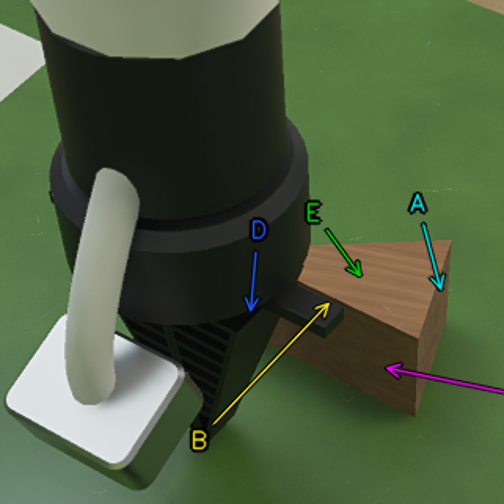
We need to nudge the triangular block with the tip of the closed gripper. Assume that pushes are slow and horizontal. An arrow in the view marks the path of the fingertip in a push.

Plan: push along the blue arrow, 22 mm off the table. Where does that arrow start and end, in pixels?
From (255, 251) to (250, 310)

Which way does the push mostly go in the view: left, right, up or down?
down

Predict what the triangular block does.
It slides, and turns counterclockwise by about 25° (seen from above).
